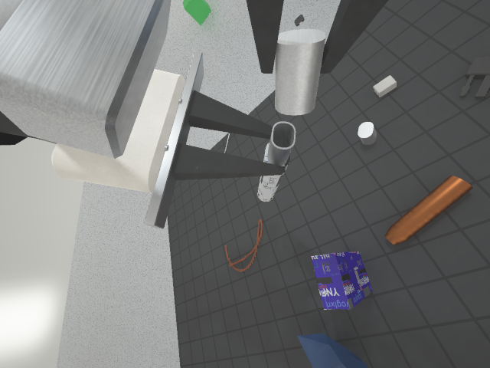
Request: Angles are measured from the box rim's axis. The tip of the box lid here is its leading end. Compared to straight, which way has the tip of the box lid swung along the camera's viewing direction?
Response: Toward the camera
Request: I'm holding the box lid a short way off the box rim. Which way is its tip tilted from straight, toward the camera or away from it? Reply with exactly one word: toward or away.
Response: toward
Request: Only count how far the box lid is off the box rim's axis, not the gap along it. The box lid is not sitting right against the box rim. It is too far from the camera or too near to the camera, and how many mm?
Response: Too near to the camera, by 3 mm.
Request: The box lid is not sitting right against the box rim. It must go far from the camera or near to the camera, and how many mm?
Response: Far from the camera, by 3 mm.
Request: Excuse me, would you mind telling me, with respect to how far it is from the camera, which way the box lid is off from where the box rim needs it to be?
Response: Too near the camera
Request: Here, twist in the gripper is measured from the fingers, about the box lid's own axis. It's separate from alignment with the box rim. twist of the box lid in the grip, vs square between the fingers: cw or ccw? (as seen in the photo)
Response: cw
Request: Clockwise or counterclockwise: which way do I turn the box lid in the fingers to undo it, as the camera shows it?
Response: counterclockwise
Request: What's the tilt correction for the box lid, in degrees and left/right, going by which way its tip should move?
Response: 13° left
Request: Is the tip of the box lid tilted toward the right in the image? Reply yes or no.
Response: yes
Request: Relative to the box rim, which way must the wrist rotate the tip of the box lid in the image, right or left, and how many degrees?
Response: Left, 13 degrees
